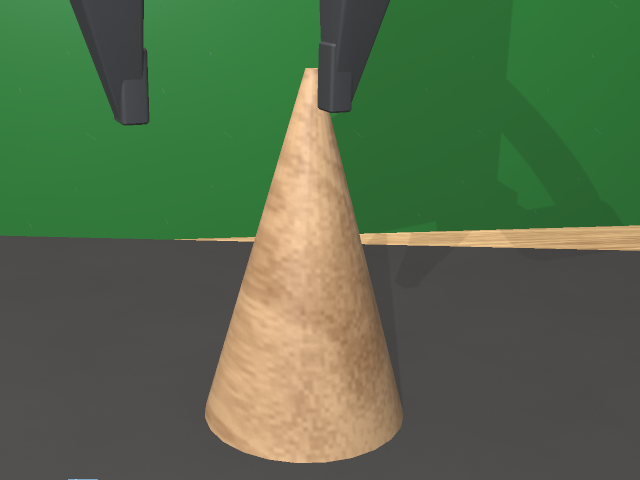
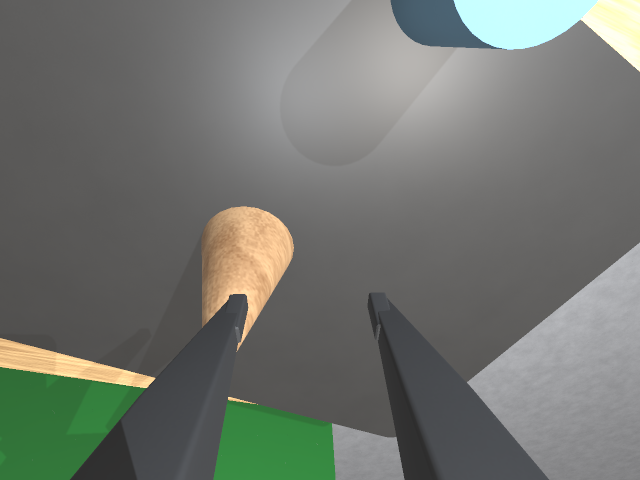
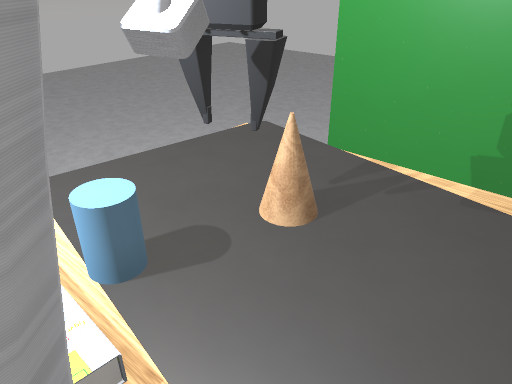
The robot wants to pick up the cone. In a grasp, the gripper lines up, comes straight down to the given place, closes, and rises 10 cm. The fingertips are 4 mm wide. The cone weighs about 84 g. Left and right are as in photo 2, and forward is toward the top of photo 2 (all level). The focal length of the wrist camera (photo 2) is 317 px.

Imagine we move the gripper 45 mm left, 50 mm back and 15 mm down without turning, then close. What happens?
It's held firmly, and lifts cleanly.
